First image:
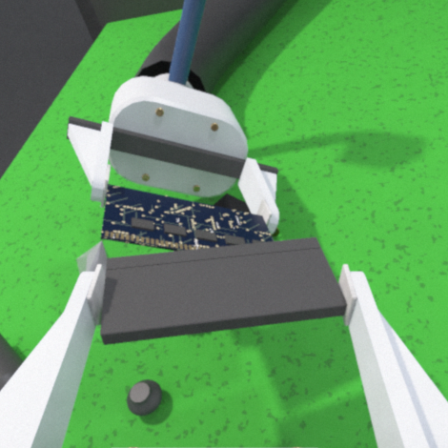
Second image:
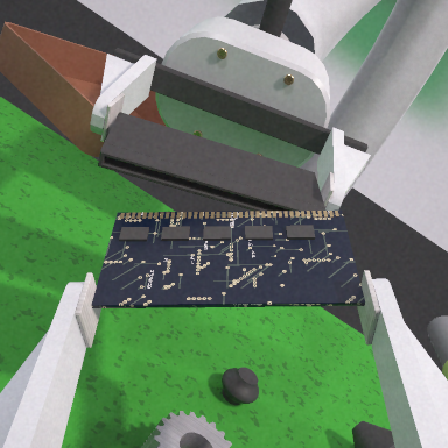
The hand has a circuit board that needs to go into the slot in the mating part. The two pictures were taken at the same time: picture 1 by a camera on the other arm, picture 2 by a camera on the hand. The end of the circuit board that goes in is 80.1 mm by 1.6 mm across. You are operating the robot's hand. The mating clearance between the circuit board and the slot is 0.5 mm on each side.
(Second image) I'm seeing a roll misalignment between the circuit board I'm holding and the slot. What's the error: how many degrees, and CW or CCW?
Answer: 19° CCW

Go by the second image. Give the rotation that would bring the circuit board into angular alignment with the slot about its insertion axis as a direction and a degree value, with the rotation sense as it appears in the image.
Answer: clockwise 19 deg

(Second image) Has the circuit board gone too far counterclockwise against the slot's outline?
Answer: Yes

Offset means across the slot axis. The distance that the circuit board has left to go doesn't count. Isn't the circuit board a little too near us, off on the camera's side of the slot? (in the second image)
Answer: No

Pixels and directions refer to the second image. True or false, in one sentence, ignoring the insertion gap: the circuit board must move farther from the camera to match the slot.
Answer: False, it must not move farther from the camera.

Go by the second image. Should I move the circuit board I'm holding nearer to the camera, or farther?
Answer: I should move it nearer.

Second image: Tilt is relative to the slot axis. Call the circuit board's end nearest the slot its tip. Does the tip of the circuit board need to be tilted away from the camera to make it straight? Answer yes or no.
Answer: yes

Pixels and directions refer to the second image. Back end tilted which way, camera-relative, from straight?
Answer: Away from the camera.

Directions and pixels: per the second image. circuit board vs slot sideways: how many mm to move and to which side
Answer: 5 mm, left

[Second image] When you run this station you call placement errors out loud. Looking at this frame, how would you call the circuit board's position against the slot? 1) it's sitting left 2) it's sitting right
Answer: 2
